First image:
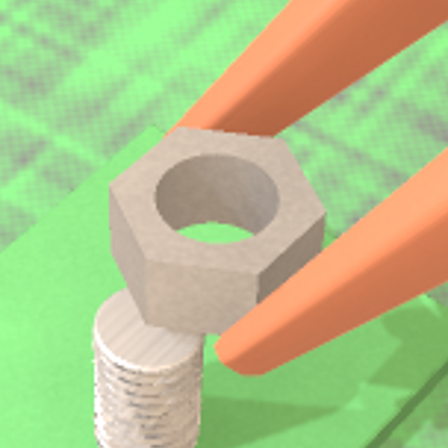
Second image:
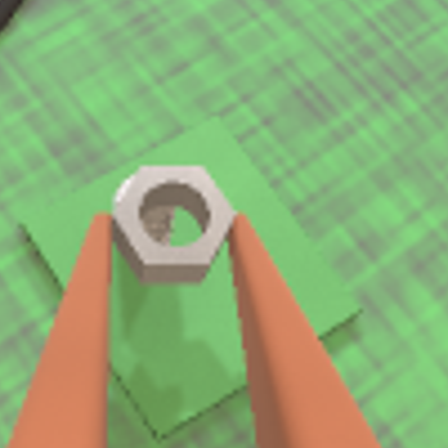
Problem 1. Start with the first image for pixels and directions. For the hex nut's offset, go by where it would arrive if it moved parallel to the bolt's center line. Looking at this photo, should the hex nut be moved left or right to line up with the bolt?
It should be moved left.
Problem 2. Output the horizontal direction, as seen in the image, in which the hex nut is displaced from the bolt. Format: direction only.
right
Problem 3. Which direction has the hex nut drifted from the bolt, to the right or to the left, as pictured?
It has drifted to the right.
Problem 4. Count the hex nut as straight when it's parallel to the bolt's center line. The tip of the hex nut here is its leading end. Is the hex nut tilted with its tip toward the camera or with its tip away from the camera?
It's tilted 3° with its tip toward the camera.
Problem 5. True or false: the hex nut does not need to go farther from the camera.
True
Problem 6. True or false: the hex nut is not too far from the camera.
False
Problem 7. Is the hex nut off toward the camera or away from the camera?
away from the camera
